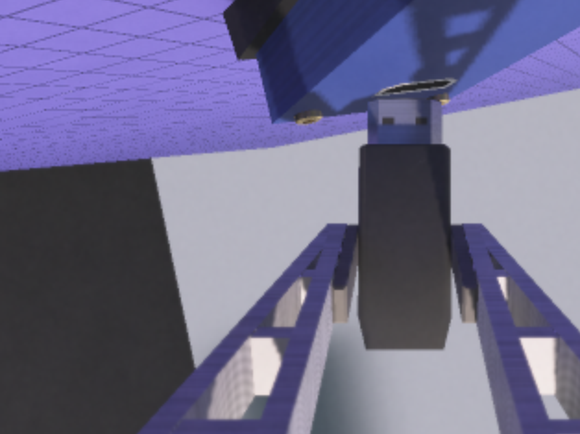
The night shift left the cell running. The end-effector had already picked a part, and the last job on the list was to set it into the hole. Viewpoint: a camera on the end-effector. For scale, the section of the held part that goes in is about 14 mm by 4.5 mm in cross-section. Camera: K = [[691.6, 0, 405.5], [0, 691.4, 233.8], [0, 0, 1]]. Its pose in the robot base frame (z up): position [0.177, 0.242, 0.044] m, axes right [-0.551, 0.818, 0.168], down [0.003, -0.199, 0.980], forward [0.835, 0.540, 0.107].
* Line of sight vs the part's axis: 72 degrees

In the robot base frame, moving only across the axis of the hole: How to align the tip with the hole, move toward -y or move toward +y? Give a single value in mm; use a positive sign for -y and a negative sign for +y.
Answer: -3.5

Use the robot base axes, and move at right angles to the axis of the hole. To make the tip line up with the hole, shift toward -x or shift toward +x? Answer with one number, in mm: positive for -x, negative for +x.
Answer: 0.5
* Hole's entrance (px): [418, 86]

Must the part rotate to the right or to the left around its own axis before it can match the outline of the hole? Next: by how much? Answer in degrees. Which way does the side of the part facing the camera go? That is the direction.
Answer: Right, 27 degrees

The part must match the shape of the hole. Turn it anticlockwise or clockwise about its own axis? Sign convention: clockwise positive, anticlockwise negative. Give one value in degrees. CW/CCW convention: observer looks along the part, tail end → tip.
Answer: 27

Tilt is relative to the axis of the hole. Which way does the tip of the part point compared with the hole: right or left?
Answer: Right
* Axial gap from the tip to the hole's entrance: 2.6 mm

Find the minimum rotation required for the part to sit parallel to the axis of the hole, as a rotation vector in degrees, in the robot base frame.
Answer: [-14, -2, -2]
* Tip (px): [404, 102]

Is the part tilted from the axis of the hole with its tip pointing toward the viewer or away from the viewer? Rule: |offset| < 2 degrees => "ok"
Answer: Away

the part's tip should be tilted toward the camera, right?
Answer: yes
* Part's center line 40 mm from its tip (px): [404, 315]

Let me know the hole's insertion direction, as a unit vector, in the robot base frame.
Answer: [0.13, 0.01, -0.99]
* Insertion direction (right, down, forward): [-0.23, -0.97, 0.01]
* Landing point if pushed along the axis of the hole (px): [401, 88]
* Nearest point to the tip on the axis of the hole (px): [421, 99]
